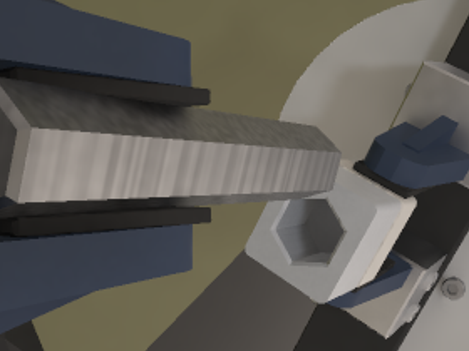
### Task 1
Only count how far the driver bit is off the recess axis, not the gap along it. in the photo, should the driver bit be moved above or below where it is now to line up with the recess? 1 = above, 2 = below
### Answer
2
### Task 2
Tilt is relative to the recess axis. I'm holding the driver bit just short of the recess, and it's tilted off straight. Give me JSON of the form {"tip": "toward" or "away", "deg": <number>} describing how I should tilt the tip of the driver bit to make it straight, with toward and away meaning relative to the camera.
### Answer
{"tip": "away", "deg": 2}
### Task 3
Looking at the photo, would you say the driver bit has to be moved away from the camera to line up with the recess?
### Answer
Yes
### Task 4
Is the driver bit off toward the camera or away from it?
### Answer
toward
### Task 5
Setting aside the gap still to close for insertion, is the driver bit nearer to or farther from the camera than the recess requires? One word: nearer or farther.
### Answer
nearer
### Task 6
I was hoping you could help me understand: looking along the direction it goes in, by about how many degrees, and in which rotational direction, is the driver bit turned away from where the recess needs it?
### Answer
14° counterclockwise
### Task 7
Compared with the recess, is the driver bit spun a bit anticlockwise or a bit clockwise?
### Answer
anticlockwise
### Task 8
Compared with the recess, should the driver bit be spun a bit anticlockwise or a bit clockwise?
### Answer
clockwise
